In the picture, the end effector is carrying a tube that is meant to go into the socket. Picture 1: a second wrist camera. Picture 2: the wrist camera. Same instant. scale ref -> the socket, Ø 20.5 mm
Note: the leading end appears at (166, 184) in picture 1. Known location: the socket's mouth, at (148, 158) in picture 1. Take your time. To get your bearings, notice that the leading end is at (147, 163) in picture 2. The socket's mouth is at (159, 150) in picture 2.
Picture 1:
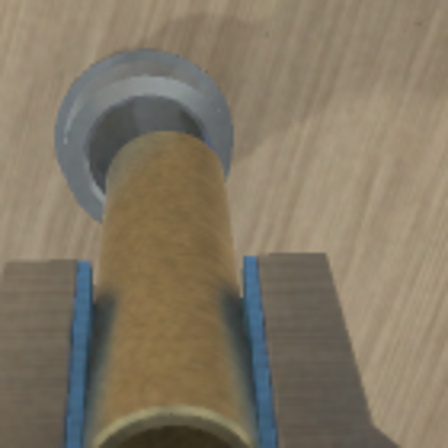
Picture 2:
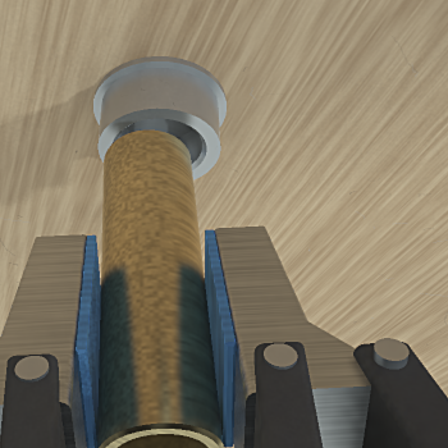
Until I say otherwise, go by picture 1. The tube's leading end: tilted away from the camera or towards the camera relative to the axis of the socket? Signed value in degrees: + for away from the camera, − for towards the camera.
-9.0
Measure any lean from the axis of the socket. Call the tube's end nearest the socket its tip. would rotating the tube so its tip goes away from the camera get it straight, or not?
yes
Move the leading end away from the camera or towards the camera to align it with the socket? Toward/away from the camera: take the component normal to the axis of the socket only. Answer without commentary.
towards
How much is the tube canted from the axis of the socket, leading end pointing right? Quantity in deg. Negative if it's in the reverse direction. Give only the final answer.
4.8
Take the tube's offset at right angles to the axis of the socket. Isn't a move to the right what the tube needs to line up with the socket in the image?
No
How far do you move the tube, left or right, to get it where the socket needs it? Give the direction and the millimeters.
2 mm left
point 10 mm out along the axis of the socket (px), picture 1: (151, 175)
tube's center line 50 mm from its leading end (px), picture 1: (169, 371)
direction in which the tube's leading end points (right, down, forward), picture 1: [-0.07, -0.42, 0.90]
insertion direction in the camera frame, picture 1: [-0.13, -0.26, 0.96]
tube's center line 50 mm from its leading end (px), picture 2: (156, 353)
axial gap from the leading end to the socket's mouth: 6 mm
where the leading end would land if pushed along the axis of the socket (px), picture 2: (148, 142)
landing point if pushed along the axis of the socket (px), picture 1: (163, 173)
